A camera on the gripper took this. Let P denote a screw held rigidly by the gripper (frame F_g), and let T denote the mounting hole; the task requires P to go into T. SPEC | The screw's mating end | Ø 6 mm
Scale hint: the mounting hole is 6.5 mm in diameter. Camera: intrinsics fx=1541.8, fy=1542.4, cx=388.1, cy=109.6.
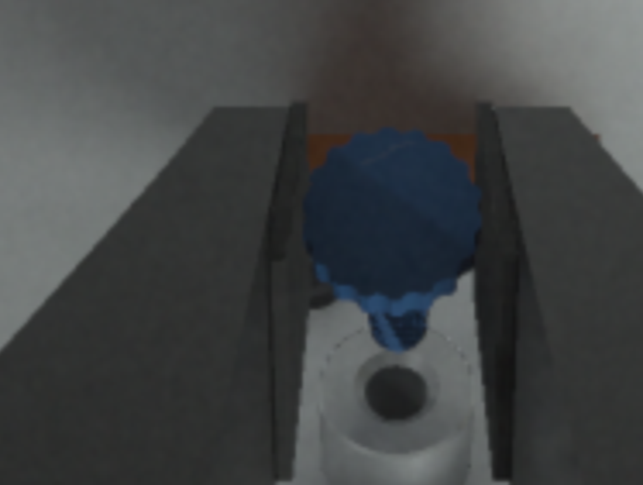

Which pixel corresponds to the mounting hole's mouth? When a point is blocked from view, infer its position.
[396, 386]

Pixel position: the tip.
[398, 323]

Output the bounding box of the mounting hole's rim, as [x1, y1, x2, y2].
[364, 359, 428, 414]

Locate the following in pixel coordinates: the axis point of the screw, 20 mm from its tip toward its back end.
[394, 264]

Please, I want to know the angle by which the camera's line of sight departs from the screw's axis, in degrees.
15

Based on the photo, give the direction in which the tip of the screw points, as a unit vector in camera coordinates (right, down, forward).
[0.02, 0.38, 0.92]

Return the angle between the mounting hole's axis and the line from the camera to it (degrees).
32

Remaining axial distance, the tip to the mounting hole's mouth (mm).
7.3 mm

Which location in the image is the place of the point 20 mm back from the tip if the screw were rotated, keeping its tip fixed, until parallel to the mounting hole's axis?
[399, 197]

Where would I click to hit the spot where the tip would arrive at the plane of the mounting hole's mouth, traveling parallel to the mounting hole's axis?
[398, 364]

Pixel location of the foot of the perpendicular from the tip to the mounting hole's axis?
[396, 346]

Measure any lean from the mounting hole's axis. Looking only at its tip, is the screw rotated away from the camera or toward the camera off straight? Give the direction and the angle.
Away from the camera, 19°

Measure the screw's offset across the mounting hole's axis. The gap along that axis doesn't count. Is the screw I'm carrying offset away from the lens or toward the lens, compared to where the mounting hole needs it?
It's offset away from the lens.

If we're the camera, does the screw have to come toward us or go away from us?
toward us

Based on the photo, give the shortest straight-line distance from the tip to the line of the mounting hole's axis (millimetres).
2.7
